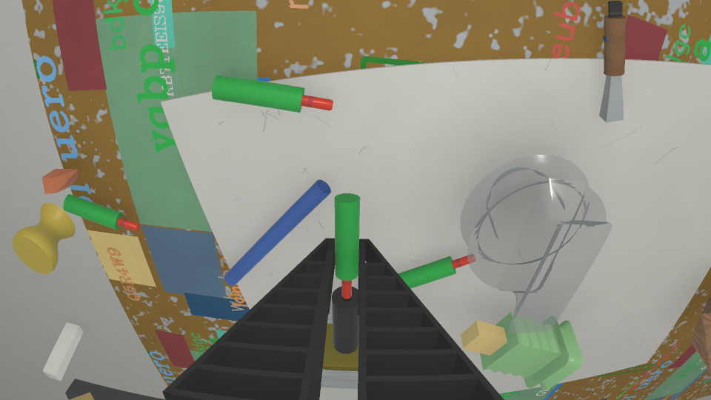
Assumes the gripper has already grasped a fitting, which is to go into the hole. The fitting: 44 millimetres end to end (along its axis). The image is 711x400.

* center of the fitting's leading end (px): [346, 296]
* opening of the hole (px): [346, 296]
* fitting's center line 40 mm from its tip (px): [347, 208]
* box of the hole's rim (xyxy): [341, 292, 352, 301]
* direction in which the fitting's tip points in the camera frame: [-0.01, 0.92, 0.39]
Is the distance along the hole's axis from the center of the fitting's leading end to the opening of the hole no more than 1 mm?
yes
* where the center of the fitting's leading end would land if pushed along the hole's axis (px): [346, 297]
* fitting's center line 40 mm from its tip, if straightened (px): [347, 224]
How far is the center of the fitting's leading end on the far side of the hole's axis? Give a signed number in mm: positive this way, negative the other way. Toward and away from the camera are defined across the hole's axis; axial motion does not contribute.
0
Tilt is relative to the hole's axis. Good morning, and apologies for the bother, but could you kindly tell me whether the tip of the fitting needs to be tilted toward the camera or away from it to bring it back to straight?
Away
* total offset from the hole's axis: 0 mm
